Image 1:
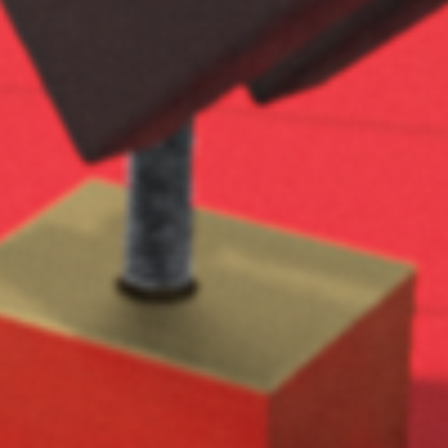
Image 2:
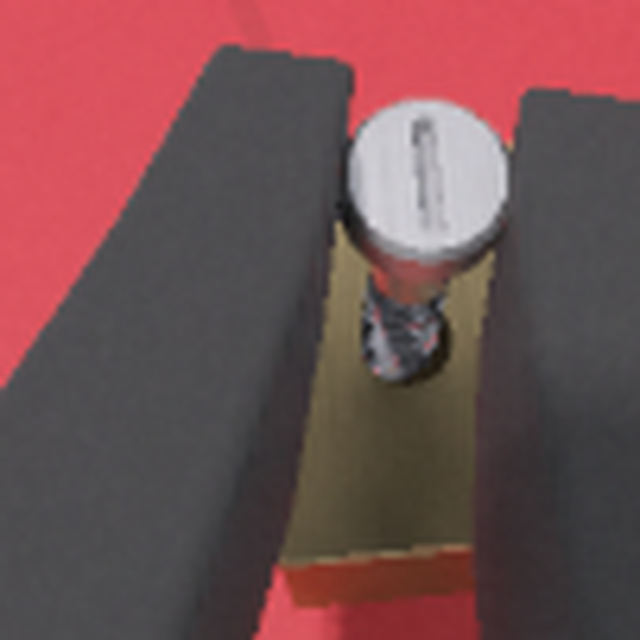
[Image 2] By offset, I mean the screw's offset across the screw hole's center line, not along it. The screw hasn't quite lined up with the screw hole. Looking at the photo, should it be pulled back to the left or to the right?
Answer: It should be pulled back to the right.

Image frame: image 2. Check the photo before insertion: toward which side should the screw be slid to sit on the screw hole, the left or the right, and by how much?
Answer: The right, 0.9 mm

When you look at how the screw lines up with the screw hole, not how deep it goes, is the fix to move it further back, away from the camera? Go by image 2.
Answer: Yes

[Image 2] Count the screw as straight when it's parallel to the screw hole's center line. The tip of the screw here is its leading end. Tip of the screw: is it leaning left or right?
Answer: Left.

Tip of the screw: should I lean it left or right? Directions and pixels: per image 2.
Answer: Right.

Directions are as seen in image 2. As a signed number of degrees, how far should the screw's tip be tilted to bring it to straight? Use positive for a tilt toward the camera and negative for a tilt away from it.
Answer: -3°
